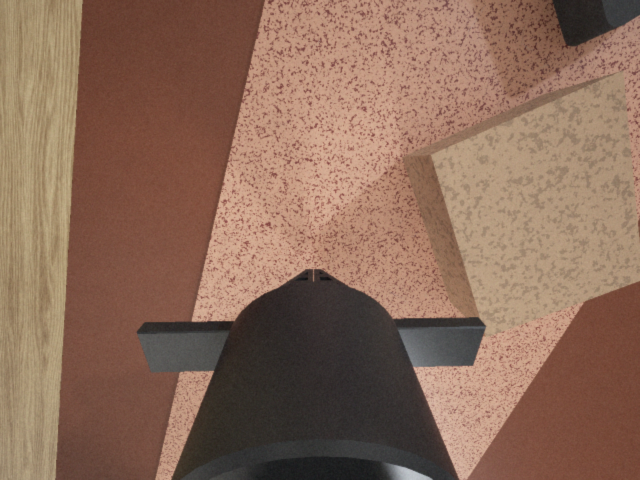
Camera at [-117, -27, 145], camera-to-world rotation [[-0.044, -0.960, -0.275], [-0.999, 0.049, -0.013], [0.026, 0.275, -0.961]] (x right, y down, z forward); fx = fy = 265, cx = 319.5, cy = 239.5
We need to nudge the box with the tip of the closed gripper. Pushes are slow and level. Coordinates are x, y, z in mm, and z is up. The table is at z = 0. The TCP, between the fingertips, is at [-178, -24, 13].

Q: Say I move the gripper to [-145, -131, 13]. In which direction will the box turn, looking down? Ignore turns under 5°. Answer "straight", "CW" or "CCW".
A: straight

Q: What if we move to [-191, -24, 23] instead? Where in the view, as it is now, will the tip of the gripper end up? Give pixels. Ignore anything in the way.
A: [315, 311]

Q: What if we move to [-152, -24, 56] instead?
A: [310, 266]

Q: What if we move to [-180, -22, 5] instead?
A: [309, 278]

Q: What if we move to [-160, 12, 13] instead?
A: [242, 252]

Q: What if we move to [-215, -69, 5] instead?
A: [389, 328]
